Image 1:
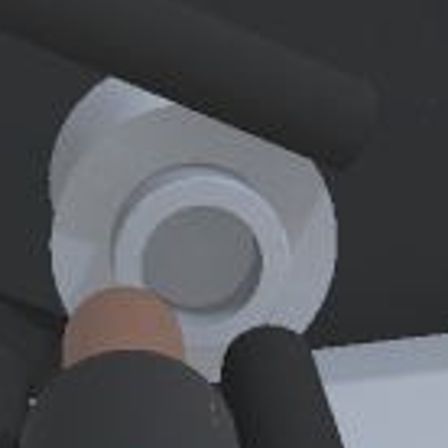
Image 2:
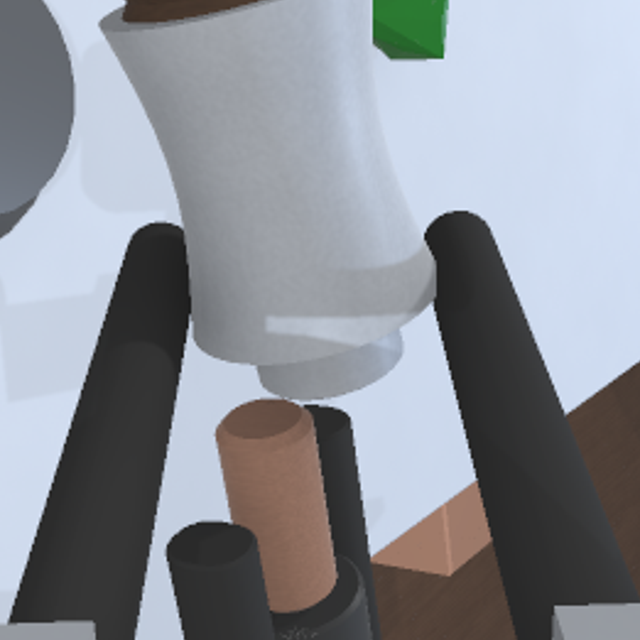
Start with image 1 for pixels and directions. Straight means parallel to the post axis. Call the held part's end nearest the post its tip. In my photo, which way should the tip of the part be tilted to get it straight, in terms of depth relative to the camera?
Away from the camera

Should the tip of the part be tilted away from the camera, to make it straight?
Yes

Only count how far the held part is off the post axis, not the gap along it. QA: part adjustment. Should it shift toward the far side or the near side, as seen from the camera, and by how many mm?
Far side, 5.3 mm

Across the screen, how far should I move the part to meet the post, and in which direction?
8.7 mm to the left

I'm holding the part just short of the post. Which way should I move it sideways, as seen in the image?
Left.

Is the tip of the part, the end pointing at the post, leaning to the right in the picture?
Yes
